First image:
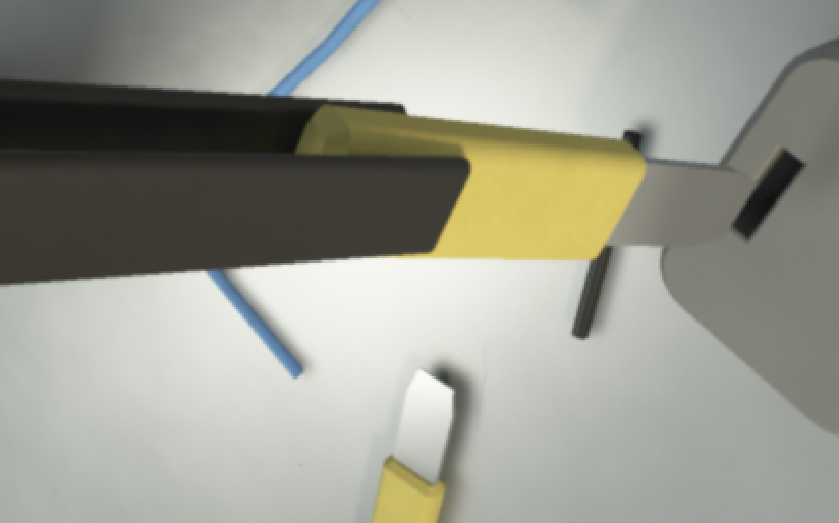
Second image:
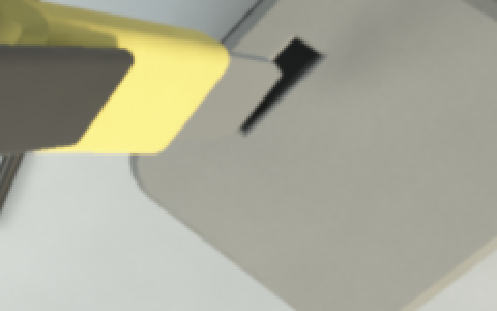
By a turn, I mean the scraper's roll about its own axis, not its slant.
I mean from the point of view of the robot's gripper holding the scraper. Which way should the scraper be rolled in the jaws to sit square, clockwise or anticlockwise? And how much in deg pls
1° anticlockwise
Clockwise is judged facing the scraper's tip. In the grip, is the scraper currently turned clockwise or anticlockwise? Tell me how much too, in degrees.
1° anticlockwise
